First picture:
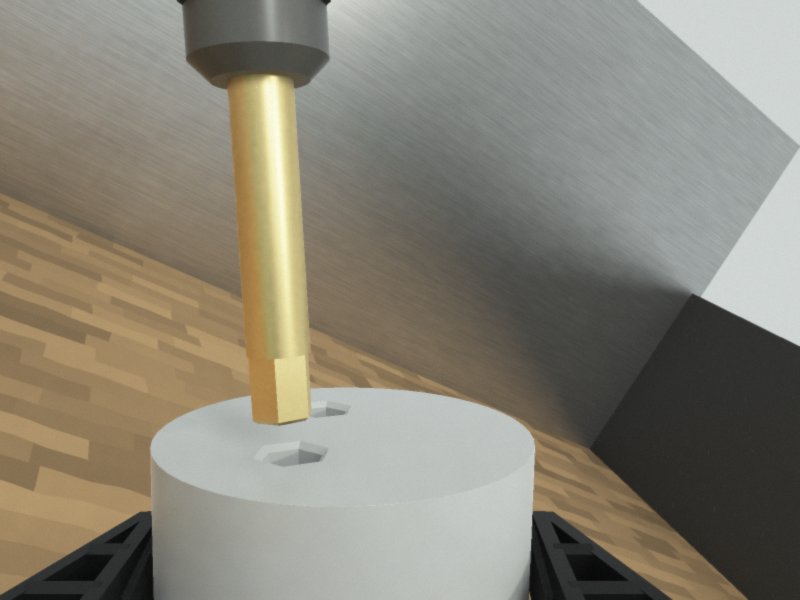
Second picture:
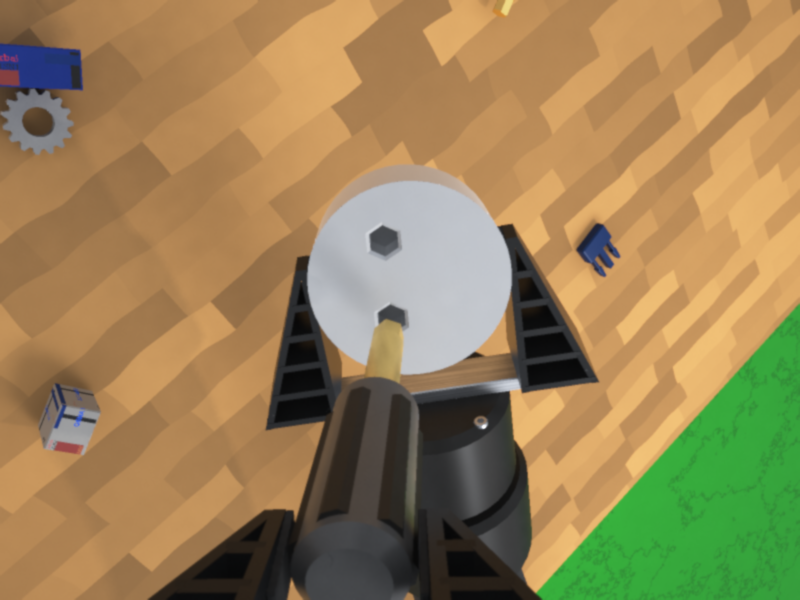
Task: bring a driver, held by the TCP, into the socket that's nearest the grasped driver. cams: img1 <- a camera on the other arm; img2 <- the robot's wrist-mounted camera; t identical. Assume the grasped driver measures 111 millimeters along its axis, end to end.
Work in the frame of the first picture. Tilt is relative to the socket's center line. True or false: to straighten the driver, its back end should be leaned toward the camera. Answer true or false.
true

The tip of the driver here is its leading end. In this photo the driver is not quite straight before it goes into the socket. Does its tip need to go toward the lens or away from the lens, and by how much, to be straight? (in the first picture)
Away from the lens, 2°

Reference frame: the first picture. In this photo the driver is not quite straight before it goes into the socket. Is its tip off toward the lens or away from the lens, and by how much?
Toward the lens, 2°

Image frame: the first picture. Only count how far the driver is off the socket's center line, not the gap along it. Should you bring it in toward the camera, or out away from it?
Out away from it

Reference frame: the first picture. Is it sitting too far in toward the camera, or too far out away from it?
Too far in toward the camera

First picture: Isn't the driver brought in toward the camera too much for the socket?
Yes

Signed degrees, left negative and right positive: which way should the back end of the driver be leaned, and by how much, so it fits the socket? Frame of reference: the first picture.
+4°

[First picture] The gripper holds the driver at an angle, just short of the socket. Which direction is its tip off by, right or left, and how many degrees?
Right, 4 degrees

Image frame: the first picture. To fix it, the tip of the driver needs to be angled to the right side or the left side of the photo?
It needs to be angled to the left side.

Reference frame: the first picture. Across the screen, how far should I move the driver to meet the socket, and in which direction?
1.4 mm to the right
